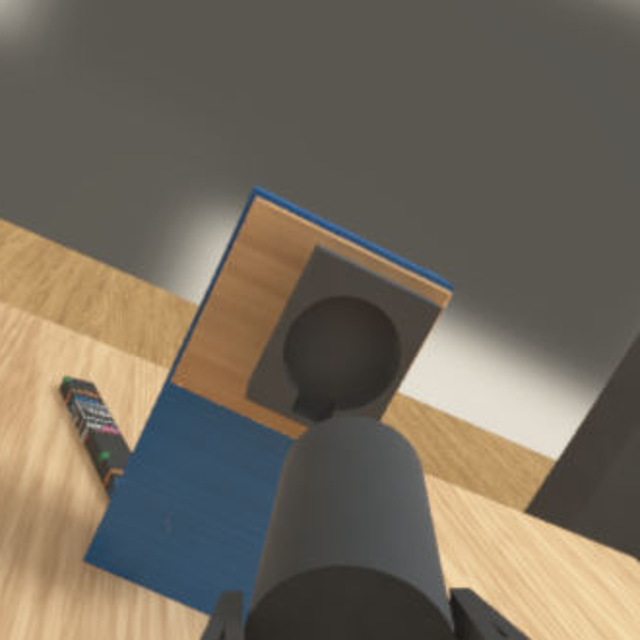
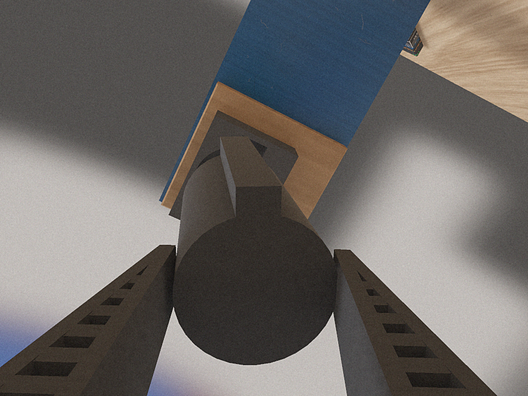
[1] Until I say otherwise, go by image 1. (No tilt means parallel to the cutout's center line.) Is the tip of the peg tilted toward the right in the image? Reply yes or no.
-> yes
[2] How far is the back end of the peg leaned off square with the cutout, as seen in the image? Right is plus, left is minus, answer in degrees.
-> -7°
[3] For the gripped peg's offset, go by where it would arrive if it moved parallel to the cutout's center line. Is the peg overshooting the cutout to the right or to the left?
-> left
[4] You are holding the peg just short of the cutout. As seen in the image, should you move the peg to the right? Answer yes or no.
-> Yes
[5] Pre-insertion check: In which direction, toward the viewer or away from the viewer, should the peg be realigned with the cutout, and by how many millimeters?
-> Toward the viewer, 15 mm
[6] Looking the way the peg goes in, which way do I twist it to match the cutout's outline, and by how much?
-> Clockwise, 26°
